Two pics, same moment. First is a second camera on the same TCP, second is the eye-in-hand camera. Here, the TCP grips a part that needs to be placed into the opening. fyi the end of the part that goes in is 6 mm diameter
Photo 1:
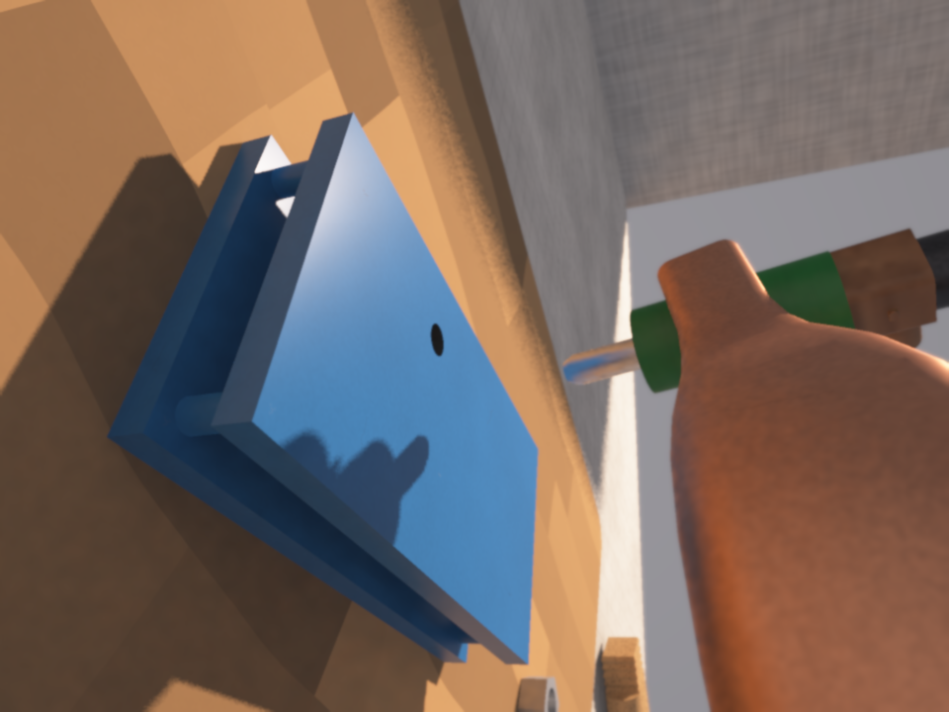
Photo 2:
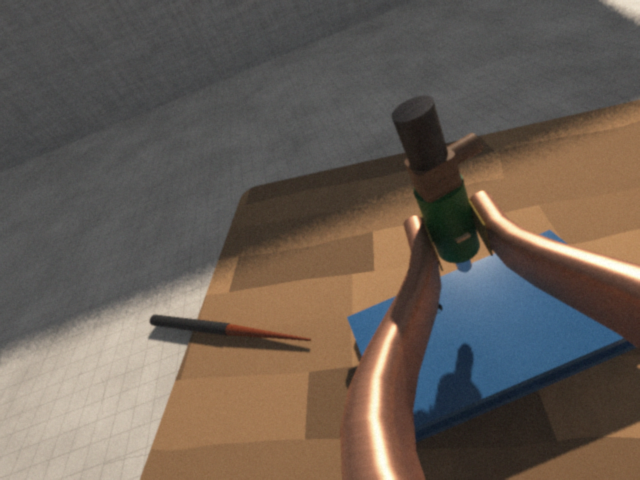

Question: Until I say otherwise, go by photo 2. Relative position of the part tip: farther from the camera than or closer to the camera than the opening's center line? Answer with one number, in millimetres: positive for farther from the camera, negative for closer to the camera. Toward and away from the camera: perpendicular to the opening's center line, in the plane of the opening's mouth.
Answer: 7
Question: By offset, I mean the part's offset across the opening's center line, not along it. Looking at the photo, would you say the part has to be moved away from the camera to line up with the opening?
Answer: No
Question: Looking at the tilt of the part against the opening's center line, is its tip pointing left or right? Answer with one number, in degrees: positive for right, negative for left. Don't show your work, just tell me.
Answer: 10
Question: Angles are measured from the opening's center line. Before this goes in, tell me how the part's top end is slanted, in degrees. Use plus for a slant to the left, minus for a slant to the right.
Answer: +10°
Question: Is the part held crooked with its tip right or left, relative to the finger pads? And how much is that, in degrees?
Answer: Right, 1 degree
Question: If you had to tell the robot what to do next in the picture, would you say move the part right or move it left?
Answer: I'd say move it left.
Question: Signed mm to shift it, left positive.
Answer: 13 mm
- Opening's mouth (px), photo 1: [437, 339]
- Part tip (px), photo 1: [567, 372]
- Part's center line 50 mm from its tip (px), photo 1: [858, 292]
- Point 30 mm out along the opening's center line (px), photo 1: [599, 316]
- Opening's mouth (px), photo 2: [435, 308]
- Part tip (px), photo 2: [465, 268]
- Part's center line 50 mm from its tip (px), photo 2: [435, 180]
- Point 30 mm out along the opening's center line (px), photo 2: [430, 269]
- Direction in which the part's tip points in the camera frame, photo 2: [0.45, 0.63, 0.63]
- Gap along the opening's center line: 21 mm
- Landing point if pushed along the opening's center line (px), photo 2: [465, 295]
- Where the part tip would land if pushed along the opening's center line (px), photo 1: [464, 384]
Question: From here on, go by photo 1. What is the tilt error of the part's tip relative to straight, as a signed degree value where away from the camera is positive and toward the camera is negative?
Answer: +6°
